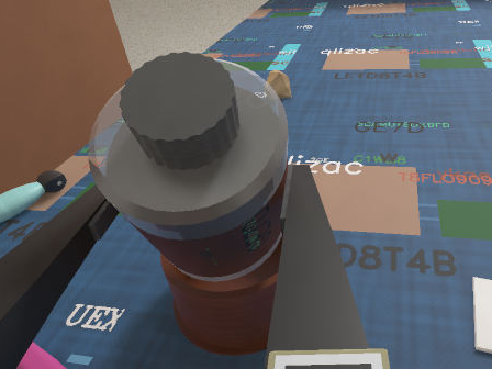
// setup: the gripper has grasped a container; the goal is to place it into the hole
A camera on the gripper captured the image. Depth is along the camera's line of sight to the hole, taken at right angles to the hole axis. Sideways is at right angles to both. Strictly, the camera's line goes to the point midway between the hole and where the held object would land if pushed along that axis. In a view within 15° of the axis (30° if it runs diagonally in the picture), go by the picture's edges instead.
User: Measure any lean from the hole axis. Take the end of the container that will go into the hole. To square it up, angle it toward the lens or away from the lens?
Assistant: Toward the lens
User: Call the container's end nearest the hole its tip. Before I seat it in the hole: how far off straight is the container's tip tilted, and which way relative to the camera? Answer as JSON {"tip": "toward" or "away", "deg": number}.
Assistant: {"tip": "away", "deg": 30}
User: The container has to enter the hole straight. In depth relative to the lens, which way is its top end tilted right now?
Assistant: Toward the lens
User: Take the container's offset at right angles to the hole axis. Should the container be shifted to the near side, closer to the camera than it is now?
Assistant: No
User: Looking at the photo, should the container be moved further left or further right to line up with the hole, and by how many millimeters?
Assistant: Further right, 3.7 mm
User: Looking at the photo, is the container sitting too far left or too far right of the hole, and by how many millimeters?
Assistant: Too far left, 3.7 mm
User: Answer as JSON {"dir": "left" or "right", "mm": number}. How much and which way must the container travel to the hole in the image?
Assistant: {"dir": "right", "mm": 3.7}
